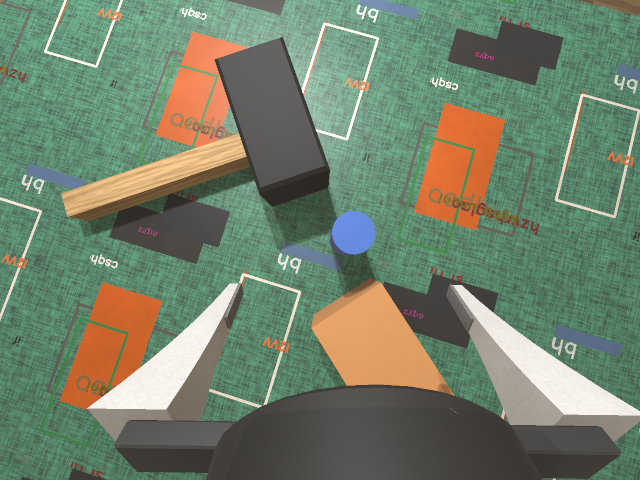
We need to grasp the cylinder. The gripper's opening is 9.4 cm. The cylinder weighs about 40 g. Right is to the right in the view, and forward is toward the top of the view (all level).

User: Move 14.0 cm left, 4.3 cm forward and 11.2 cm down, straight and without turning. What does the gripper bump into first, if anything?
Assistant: Nothing

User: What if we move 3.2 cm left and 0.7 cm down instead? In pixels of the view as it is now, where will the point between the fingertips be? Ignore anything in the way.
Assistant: (277, 287)

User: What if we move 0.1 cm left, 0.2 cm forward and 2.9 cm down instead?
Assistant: (339, 278)
